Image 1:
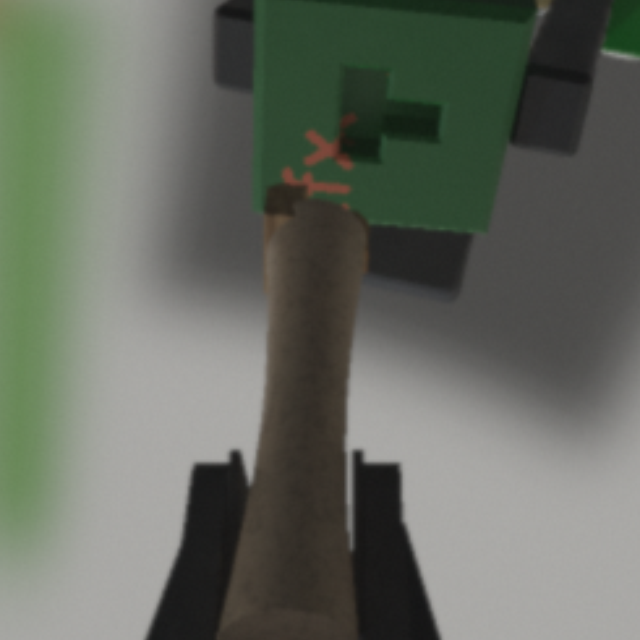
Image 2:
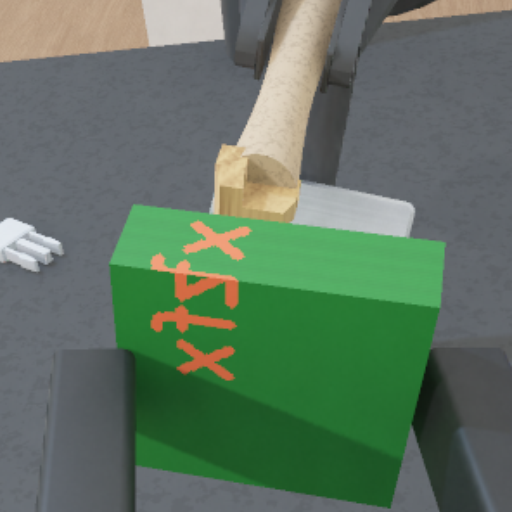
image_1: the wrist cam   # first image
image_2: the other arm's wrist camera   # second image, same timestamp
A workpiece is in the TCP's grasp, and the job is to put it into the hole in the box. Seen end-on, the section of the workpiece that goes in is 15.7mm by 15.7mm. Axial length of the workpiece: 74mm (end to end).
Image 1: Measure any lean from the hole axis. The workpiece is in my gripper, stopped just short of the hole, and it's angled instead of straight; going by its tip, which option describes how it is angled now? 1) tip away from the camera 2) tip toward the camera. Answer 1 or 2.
2
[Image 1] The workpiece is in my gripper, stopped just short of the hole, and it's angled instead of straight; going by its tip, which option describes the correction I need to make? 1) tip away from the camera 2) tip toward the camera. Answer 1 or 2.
1
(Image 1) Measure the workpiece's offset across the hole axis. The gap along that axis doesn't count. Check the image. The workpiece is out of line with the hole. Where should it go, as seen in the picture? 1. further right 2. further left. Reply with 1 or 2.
1
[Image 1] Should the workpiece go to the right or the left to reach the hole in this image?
The right
